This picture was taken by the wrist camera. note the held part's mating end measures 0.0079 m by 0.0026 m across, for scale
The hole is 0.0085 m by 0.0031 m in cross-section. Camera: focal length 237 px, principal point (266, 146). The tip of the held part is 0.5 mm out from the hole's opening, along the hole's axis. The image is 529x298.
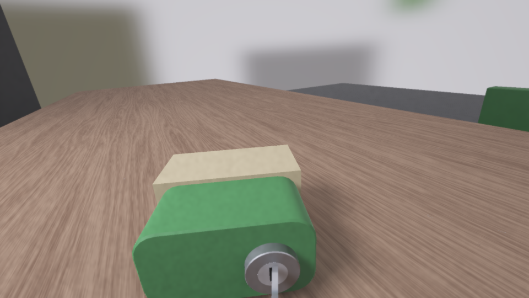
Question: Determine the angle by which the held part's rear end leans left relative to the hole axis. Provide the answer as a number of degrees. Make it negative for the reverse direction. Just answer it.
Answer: +8.6

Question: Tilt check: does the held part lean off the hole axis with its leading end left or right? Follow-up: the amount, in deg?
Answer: 8.6° right

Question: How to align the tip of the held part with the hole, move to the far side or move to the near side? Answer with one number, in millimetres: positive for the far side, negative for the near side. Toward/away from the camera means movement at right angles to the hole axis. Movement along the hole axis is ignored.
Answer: +4

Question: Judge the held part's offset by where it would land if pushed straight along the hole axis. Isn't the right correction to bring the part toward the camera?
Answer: No

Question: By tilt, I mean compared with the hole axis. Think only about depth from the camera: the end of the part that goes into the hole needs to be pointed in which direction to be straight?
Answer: Away from the camera

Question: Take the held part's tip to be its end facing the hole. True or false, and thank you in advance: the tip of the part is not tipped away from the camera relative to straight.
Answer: True

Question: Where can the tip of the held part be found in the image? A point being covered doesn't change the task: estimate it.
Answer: (275, 267)

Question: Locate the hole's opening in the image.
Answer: (272, 274)

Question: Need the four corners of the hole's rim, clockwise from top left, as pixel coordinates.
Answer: (269, 267), (275, 266), (276, 280), (269, 281)

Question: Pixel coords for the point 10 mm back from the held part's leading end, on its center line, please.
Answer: (274, 289)

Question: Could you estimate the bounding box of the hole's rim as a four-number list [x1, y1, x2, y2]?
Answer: [269, 266, 276, 281]

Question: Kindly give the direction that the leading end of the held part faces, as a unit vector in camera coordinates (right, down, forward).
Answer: [0.04, -0.45, 0.89]
